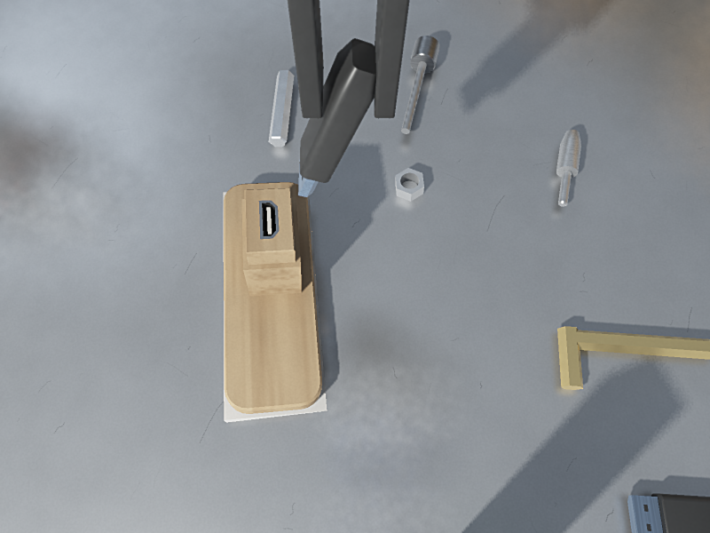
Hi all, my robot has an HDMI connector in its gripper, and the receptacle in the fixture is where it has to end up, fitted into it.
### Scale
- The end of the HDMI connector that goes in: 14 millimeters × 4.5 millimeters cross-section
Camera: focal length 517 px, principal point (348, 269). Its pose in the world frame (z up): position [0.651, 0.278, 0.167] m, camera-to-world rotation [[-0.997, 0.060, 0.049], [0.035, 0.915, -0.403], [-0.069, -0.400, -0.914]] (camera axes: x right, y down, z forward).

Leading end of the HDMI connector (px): (305, 179)
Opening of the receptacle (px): (269, 219)
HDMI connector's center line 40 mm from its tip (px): (352, 80)
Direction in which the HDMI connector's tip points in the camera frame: [-0.36, 0.48, 0.80]
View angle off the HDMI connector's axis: 42.7 deg
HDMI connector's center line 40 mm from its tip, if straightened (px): (305, 84)
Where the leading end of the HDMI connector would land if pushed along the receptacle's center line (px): (305, 231)
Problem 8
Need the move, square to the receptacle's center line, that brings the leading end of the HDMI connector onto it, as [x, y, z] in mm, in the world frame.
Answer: [13.3, -5.0, 1.9]
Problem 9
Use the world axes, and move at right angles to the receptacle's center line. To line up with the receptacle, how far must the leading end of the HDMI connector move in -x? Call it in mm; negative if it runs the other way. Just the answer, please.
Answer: -13.3
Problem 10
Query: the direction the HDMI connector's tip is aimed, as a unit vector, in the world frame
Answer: [0.43, 0.10, -0.90]
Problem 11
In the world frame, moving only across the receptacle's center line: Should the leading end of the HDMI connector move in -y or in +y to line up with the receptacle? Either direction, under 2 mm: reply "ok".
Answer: -y
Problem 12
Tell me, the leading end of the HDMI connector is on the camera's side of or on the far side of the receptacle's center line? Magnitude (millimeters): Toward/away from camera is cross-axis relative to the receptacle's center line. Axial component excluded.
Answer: Camera's side, 5.8 mm
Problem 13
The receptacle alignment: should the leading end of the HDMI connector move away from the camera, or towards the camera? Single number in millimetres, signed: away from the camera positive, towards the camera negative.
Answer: 5.8
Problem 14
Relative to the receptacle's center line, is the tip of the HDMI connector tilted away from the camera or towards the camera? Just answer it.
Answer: Towards
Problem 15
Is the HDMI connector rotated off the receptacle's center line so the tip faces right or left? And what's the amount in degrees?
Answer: Left, 17.3 deg
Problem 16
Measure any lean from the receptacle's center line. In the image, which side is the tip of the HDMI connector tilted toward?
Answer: Left
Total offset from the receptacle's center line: 14.4 mm
